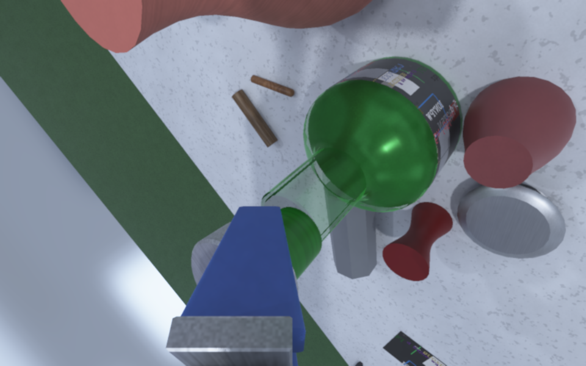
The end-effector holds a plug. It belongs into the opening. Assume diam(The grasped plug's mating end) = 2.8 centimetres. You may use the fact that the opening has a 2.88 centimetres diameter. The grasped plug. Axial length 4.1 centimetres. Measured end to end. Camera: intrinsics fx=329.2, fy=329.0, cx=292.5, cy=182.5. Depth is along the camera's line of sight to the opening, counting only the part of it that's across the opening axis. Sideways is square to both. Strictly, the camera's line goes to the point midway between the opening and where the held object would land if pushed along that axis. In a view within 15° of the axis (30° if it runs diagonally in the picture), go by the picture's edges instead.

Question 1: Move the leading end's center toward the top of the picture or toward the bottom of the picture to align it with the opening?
up

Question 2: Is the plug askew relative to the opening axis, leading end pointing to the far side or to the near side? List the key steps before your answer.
Leading end at [296, 233]
10 mm back along its center line: [282, 245]
If it were straight, that would be at [282, 248]
The difference has a component of 2.1 px to the near side
At about 1.17 px/mm, that's 2.1 / 1.17 = 1.8 mm
Its rear end leans asin(1.8 / 10) = 10° that way, so its leading end points to the far side
Final answer: far side
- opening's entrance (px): [288, 222]
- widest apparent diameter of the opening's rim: 65 px
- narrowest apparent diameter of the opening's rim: 34 px
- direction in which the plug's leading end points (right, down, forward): [0.58, -0.37, 0.72]
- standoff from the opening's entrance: 2.6 mm
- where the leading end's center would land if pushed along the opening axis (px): [300, 229]
